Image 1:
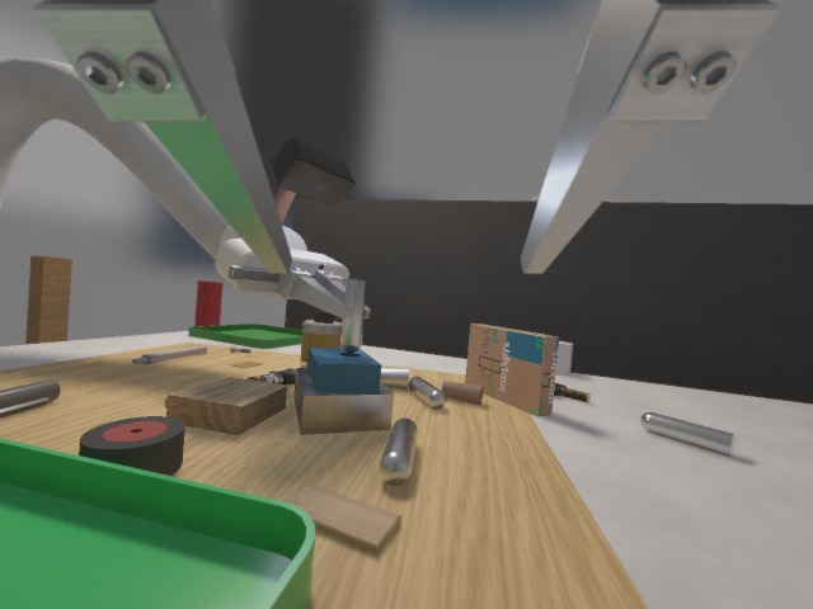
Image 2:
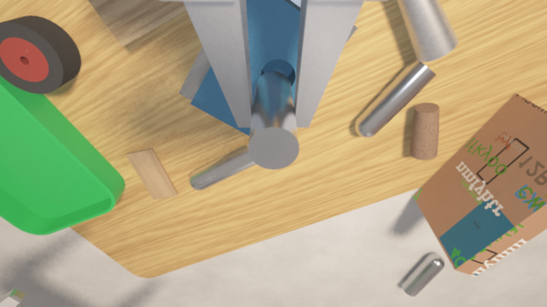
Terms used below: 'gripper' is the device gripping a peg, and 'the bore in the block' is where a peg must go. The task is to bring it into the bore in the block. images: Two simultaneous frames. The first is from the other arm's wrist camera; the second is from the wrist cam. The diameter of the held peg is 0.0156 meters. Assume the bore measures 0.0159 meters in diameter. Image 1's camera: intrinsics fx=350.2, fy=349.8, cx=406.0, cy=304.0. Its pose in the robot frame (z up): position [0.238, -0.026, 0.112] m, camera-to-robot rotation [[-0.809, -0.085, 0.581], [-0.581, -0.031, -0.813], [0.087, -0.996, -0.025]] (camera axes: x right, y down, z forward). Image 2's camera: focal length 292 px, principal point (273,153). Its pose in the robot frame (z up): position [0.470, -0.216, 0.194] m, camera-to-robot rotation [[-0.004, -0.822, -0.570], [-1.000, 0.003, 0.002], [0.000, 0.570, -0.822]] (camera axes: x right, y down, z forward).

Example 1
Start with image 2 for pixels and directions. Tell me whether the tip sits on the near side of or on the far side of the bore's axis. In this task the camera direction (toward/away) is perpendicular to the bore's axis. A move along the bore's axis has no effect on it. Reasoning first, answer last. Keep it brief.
Image 2: tip at (273,83), bore at (278,76)
Image 1: tip at (350,352), bore at (350,354)
Let g be the gap along the axis, d the offset away from image 2's camera, and s the offset to the right in image 2
s ≈ -2.2 mm
In image 2 it looks 2.7 mm out along the axis: 0.34 g + 0.94 d + 0.02 s = 2.7
In image 1 it looks 1.5 mm out along the axis: 0.98 g - 0.12 d + 0.13 s = 1.5
Solving: g = 2.1 mm, d = 2.2 mm
=> far side

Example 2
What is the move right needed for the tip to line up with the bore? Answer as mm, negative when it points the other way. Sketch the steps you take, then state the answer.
Tip at (273,83), bore at (278,76)
Gap along the axis ≈ 2.1 mm
Pushed straight in, it lands at (273,81)
Its miss has a component of 4.9 px left
Scale that way ≈ 2.18 px/mm
Offset = 4.9 / 2.18 = 2.2 mm
=> 2.2

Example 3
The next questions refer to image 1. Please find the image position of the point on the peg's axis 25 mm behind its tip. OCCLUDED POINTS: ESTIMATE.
(353,319)

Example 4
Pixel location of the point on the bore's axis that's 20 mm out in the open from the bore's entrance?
(352,328)

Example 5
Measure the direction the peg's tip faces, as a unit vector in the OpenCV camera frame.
[-0.09, 1.00, 0.02]

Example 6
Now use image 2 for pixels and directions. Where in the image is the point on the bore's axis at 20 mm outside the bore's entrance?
(278,94)

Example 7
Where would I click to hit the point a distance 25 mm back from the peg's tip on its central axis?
(273,107)

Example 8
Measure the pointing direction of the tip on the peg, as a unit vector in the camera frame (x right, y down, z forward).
[0.00, -0.57, 0.82]

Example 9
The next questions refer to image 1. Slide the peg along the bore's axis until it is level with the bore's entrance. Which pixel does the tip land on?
(350,355)
